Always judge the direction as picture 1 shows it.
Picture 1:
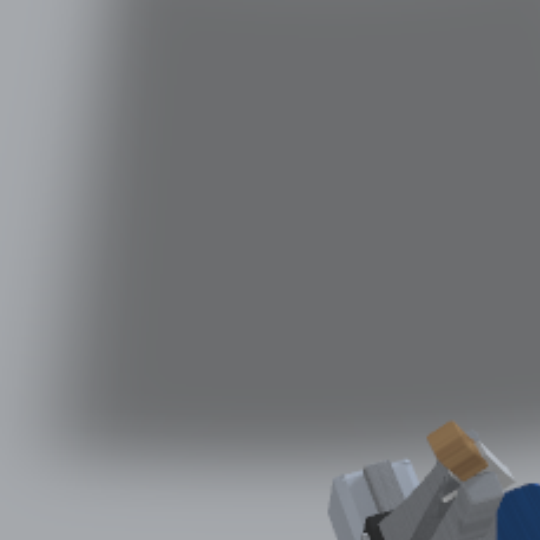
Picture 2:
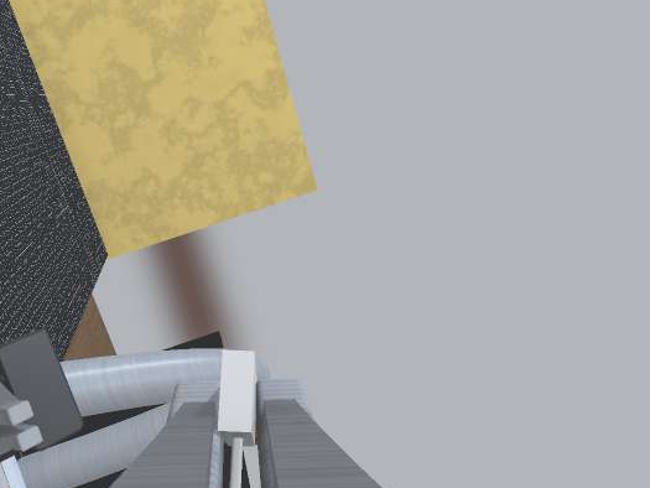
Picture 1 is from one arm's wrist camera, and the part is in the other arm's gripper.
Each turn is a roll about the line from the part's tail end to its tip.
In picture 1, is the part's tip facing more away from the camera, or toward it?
Toward

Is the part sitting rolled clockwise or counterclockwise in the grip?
Counterclockwise

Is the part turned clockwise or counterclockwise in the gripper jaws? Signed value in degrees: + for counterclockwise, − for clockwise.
4
